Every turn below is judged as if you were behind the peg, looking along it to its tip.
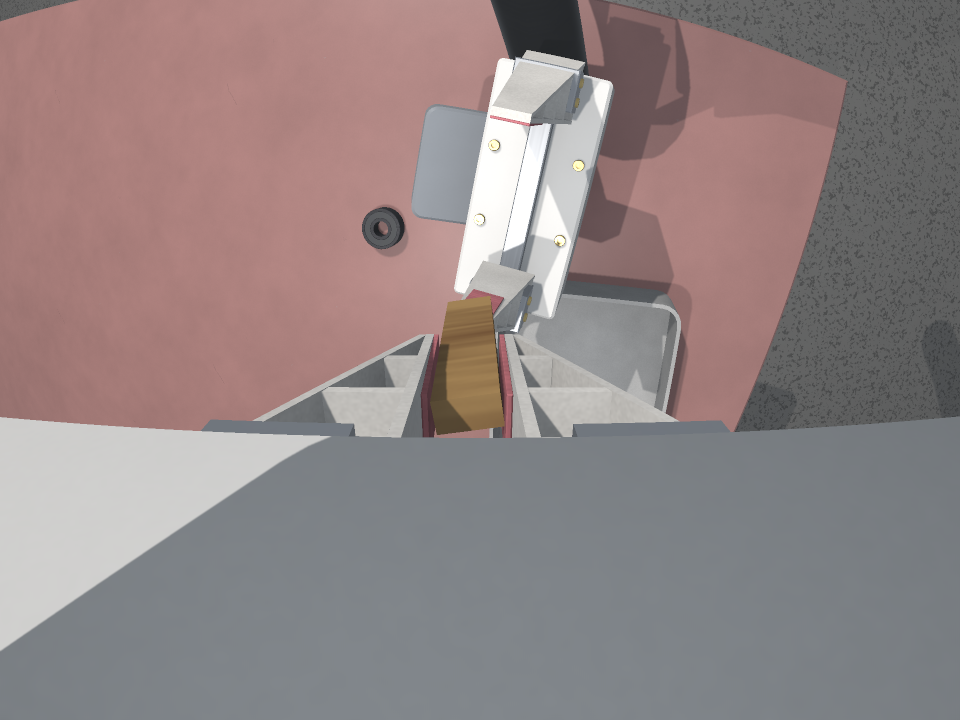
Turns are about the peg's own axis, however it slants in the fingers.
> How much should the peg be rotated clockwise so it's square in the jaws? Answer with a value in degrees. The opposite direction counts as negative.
8

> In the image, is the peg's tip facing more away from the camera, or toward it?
Away
